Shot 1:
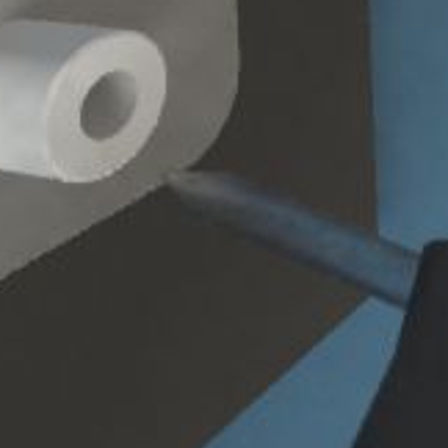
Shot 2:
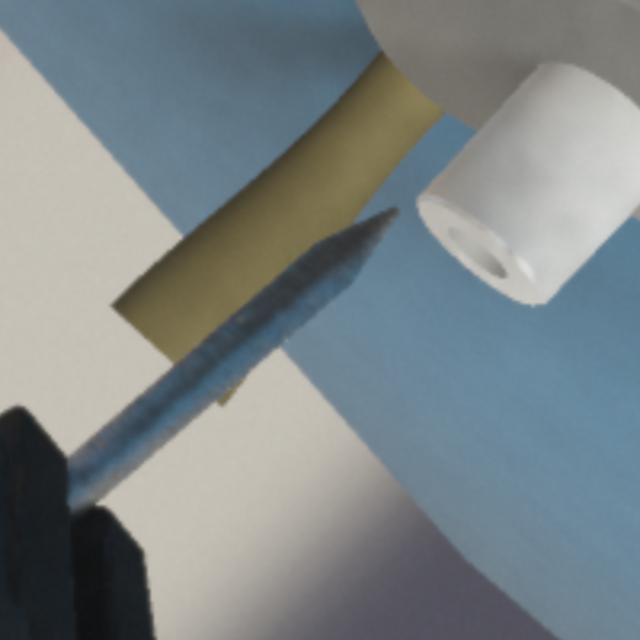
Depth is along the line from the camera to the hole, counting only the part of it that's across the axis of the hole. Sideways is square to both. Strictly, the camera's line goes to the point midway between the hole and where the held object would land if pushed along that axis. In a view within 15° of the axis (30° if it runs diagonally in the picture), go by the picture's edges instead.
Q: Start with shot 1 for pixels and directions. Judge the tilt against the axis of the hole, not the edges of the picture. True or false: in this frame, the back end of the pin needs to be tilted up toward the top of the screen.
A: True
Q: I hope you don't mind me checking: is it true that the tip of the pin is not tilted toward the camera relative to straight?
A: No
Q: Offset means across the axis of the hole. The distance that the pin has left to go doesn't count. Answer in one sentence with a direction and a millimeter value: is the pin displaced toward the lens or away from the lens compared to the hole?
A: It is displaced 6.8 mm away from the lens.
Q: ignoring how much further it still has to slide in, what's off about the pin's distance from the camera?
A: it's too far
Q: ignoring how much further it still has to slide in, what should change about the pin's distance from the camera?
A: make it closer
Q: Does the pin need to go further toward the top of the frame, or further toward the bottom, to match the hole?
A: Further toward the top
